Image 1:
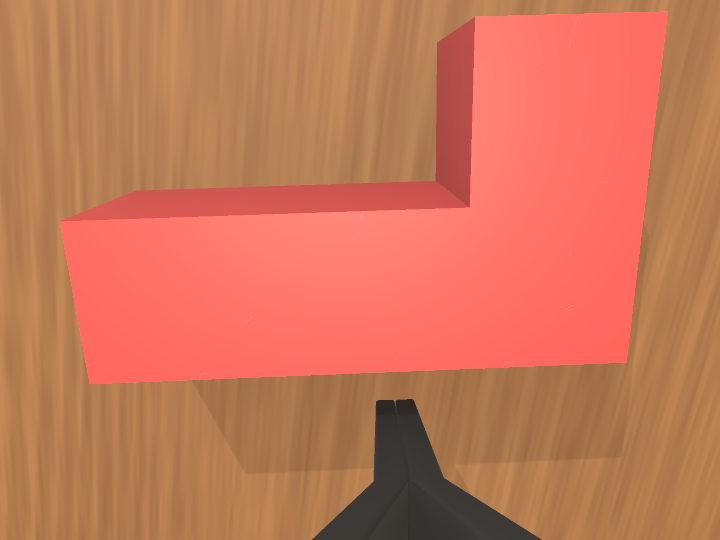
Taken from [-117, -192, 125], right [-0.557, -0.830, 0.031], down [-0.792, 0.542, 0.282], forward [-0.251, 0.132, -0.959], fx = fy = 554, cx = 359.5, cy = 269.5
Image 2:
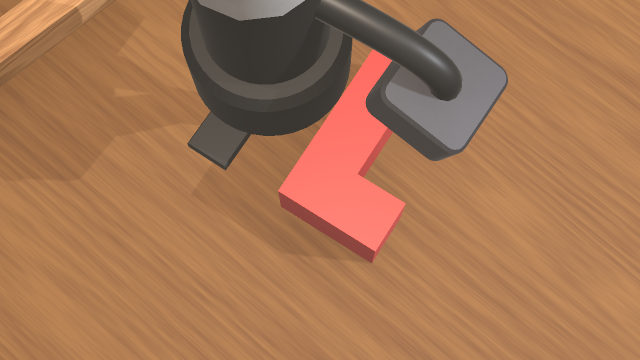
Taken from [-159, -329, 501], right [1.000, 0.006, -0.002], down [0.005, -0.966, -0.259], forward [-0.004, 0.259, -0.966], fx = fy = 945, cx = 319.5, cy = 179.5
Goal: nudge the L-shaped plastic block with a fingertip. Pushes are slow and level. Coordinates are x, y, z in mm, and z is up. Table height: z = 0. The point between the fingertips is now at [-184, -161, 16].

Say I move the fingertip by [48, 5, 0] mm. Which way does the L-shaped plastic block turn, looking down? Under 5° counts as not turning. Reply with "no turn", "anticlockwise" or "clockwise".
clockwise

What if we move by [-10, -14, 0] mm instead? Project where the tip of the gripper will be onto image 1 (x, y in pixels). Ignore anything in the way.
[471, 446]

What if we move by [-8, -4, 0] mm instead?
[427, 460]
